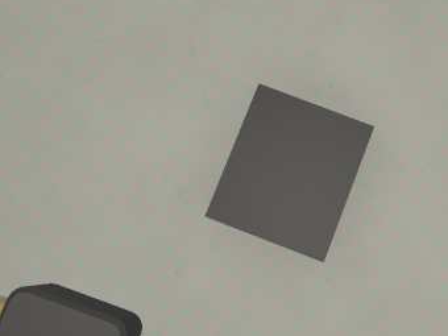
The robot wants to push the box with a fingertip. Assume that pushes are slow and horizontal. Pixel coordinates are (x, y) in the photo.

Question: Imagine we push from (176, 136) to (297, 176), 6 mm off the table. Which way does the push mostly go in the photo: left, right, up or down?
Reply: right

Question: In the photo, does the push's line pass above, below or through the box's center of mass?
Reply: Through it

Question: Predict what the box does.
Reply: It slides along with almost no turn.
